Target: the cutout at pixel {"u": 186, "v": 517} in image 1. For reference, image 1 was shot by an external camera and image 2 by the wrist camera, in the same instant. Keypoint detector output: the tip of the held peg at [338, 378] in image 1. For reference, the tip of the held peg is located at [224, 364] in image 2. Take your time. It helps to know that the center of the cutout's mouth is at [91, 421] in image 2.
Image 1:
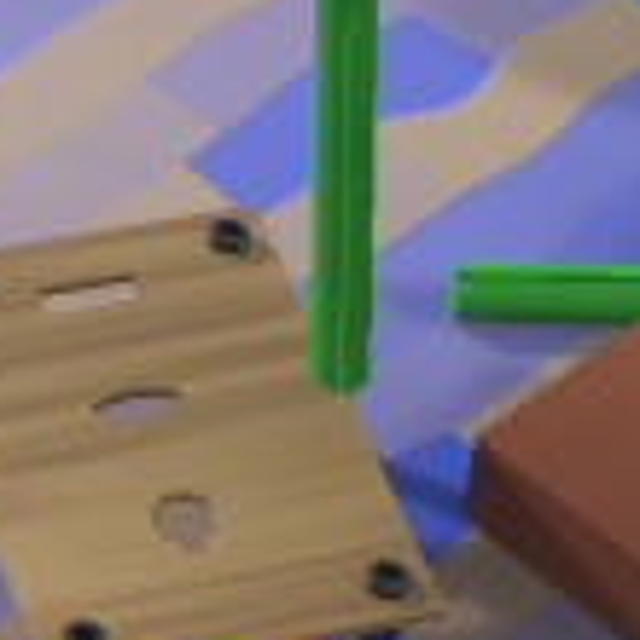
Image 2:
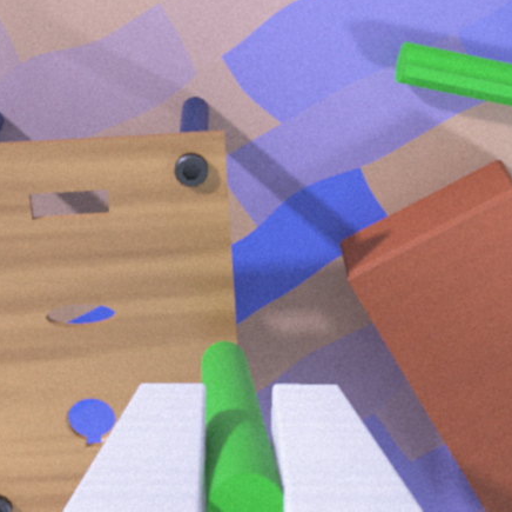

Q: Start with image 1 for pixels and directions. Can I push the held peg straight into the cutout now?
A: No. Tilt the held peg's back end 6.1° right and 20.4° towards the camera, pivoting on its tip. Twist it 3.7° counterclockwise, as seen from its back end. Move the held peg 16 mm left and 21 mm towards the camera. Then guide it straight in.
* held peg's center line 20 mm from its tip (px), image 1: [342, 224]
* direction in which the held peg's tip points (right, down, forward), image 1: [0.01, 0.85, 0.53]
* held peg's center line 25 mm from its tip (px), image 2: [228, 394]
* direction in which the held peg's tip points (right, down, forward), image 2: [-0.02, 0.09, 1.00]
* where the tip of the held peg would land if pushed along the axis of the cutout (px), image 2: [224, 346]
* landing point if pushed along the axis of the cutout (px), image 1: [334, 409]

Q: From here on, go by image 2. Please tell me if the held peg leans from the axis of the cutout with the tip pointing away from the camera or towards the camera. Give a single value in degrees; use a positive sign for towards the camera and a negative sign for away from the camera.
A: -21.3

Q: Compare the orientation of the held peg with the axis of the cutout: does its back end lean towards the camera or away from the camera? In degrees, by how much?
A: 21.3° towards

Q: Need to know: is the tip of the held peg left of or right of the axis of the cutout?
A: right

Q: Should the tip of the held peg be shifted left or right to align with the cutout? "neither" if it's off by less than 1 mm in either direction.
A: left

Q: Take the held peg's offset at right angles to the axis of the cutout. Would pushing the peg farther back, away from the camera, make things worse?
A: No

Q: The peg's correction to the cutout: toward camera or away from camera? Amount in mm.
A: Away from camera, 16 mm.
